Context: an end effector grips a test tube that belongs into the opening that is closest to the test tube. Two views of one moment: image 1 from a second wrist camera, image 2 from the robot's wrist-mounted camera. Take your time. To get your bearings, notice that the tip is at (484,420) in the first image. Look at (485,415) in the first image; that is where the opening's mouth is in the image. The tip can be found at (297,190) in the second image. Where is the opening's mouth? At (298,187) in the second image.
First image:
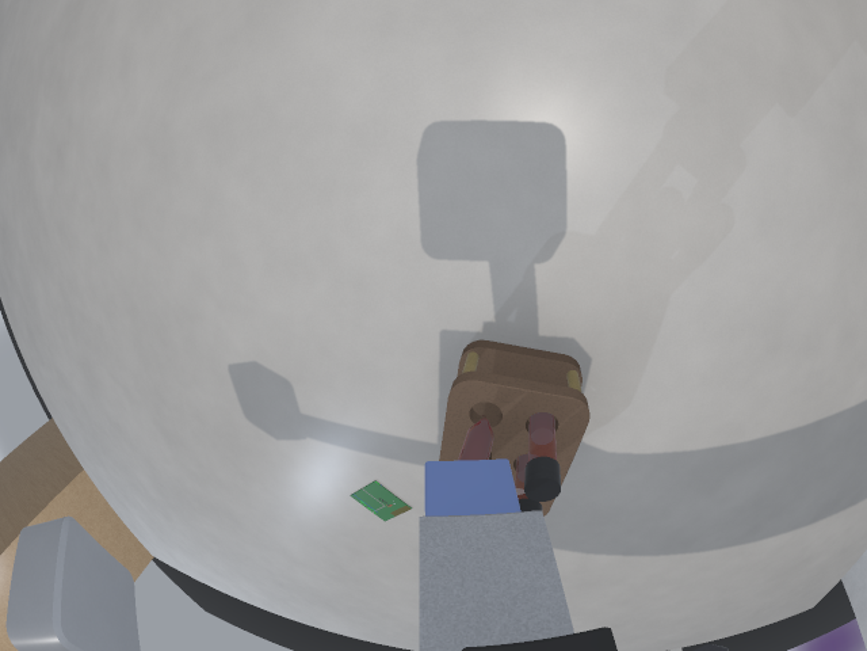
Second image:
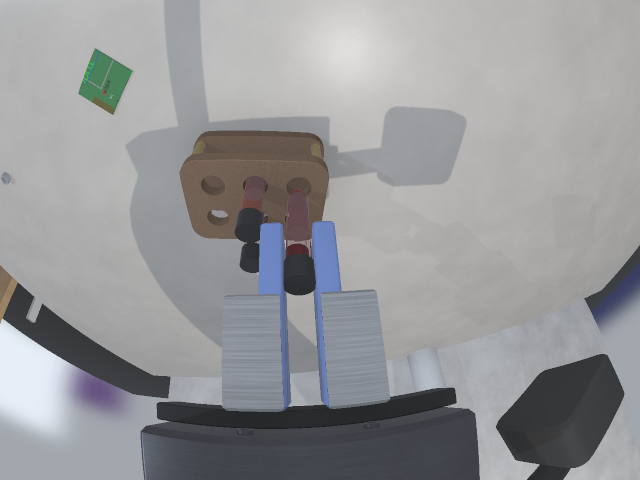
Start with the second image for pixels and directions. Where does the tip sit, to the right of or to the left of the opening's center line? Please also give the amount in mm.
left, 0.7 mm
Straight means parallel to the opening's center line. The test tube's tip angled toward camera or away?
away
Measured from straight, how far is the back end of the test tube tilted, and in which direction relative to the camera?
4°, toward the camera
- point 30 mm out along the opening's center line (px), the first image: (475,472)
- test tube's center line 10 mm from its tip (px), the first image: (479,437)
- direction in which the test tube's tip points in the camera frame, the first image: [0.28, -0.42, 0.87]
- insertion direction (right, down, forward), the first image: [0.21, -0.41, 0.89]
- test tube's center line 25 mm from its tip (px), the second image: (298,222)
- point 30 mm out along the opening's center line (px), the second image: (300,230)
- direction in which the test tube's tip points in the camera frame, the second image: [-0.08, -0.69, 0.72]
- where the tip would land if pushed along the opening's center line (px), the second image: (297,187)
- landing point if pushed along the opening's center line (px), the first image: (485,416)
